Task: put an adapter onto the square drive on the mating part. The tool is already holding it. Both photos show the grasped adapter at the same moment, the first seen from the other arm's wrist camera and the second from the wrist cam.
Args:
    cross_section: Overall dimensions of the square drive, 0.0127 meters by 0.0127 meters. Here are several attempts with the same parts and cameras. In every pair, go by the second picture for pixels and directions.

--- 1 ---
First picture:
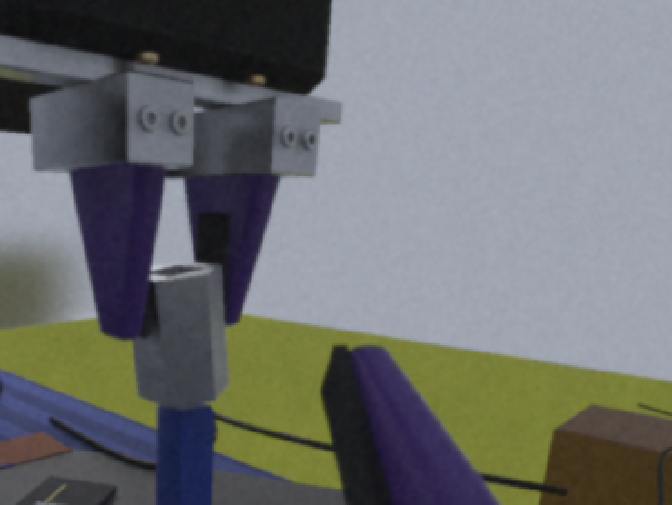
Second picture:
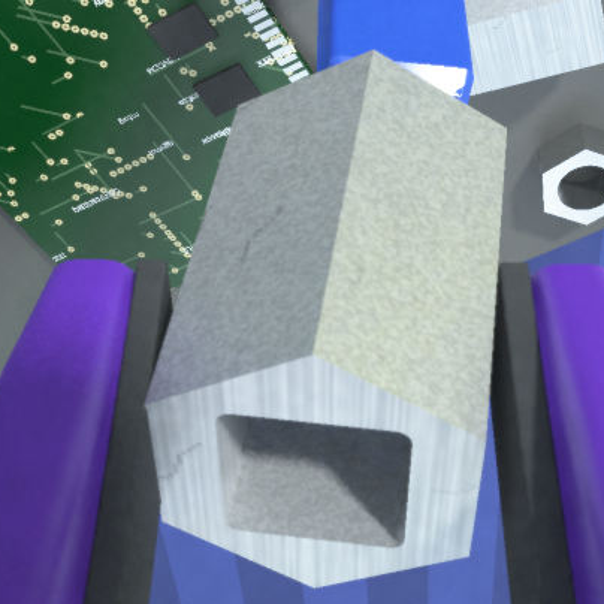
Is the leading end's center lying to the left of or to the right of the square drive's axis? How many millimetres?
2.1 mm left

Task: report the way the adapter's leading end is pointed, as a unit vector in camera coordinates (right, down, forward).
[0.13, -0.72, 0.68]

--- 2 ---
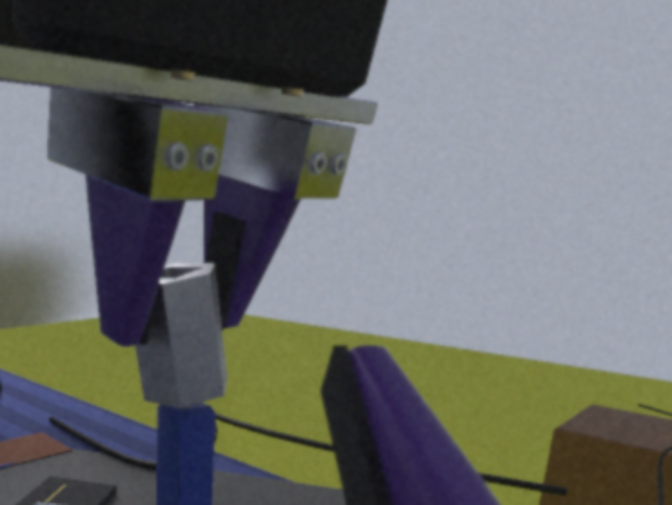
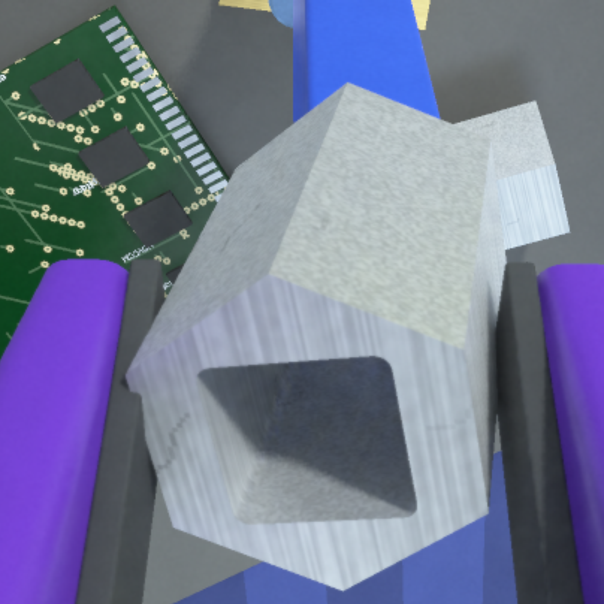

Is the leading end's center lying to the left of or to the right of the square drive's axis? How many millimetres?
0.2 mm right

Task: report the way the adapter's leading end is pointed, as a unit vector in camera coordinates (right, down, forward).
[0.15, -0.53, 0.83]

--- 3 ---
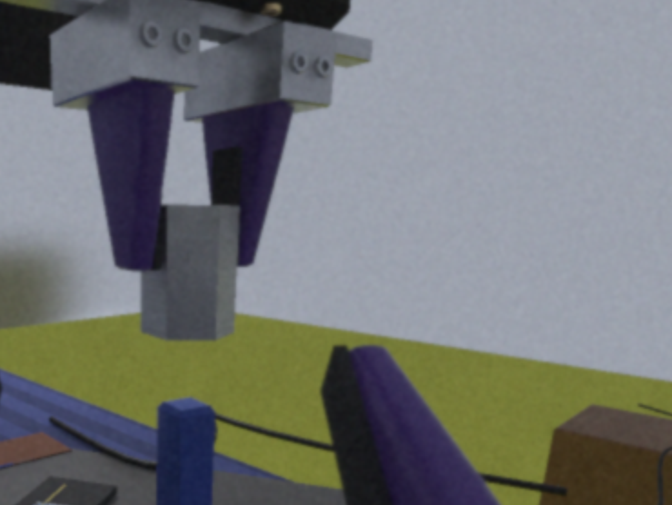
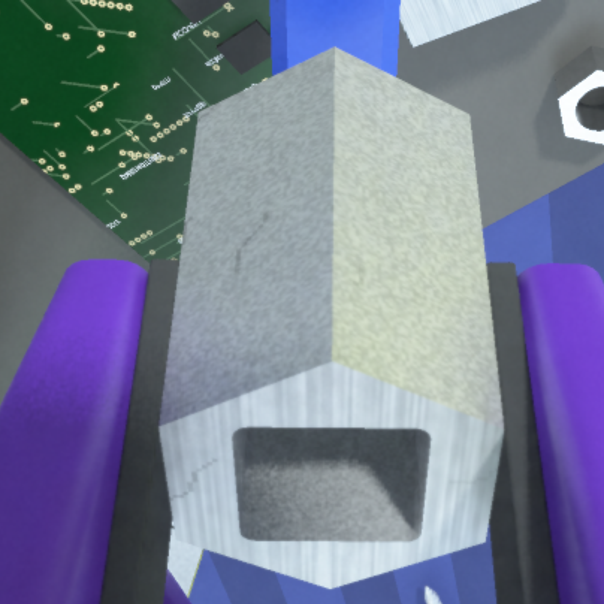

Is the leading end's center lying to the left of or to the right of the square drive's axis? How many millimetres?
0.0 mm

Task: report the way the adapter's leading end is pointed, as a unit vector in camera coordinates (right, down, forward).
[0.00, -0.74, 0.67]

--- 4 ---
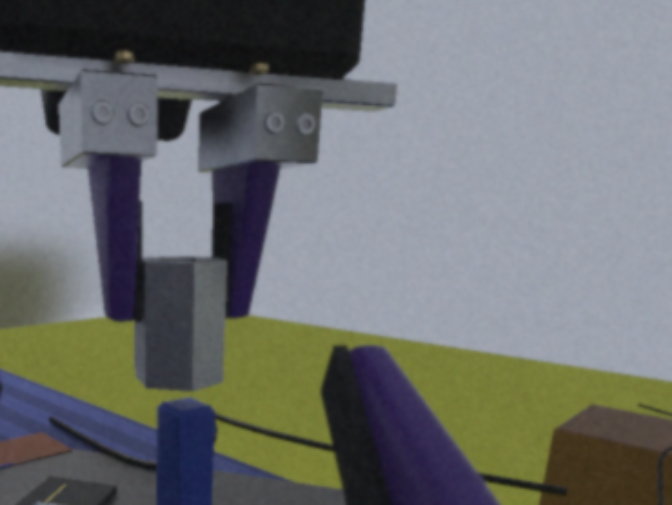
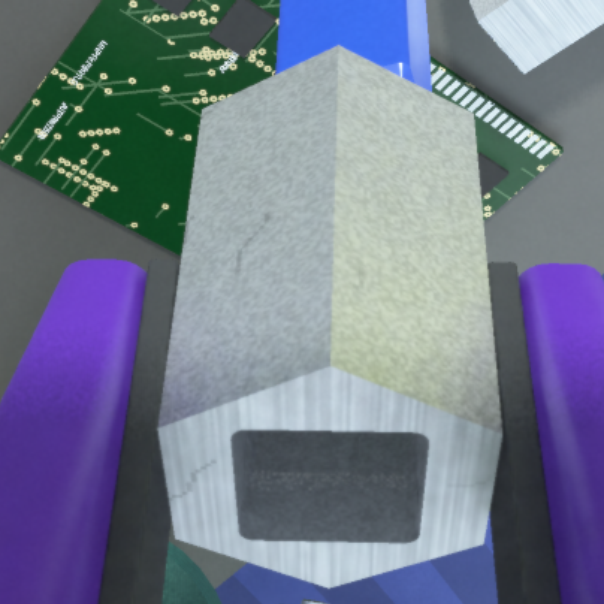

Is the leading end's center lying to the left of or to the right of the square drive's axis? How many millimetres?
1.8 mm left

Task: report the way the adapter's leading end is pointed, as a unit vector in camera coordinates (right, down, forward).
[0.02, -0.75, 0.66]
